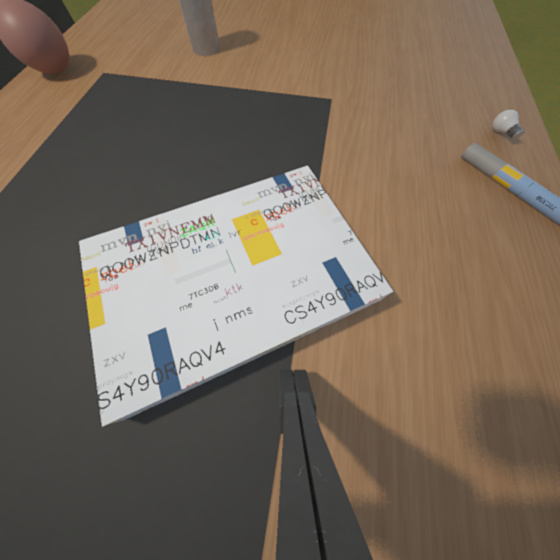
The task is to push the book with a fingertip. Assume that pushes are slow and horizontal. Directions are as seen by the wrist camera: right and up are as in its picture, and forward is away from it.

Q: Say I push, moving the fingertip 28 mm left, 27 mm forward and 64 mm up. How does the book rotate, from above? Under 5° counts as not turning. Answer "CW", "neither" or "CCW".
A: CCW
